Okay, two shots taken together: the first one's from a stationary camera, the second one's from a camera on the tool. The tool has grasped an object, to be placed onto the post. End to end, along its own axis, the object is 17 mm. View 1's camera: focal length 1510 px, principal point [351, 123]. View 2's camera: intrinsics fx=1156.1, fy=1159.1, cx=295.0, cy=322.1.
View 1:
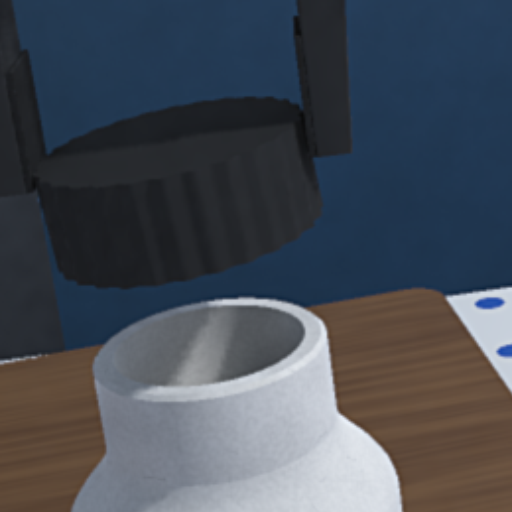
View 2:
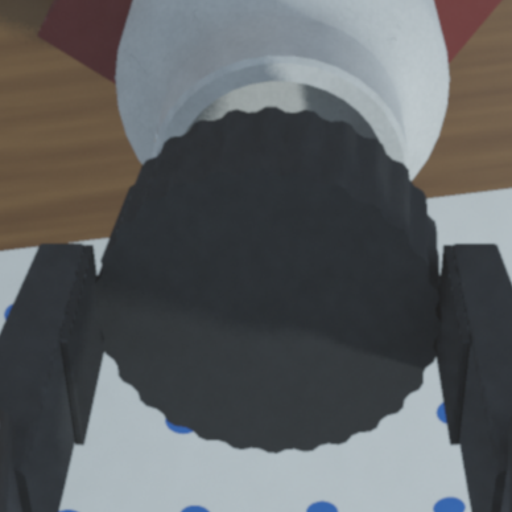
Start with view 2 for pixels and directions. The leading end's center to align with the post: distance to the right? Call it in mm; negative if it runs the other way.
0.2

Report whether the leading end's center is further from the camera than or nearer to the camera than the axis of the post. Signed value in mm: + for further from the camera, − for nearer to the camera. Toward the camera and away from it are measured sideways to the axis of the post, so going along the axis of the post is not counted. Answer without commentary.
0.3

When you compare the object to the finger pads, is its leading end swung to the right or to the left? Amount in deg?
5° right

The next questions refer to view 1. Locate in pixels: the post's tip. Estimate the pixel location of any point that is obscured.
[209, 343]

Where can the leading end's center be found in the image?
[191, 233]

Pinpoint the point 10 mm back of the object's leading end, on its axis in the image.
[178, 179]

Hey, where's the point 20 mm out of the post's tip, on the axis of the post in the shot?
[193, 238]

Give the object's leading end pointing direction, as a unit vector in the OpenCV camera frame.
[0.19, 0.95, 0.26]

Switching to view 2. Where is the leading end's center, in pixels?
[277, 253]

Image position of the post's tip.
[280, 180]

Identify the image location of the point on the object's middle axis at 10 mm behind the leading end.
[271, 292]

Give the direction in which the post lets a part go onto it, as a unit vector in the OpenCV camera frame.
[0.00, -0.60, 0.80]

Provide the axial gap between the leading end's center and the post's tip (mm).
21.1

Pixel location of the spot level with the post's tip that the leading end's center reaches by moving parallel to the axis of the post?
[279, 181]

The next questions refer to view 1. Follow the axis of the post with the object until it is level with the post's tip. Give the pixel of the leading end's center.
[208, 344]

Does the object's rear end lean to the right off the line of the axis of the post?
No

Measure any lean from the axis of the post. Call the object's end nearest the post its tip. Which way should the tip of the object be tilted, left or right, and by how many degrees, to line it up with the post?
Left, 5 degrees
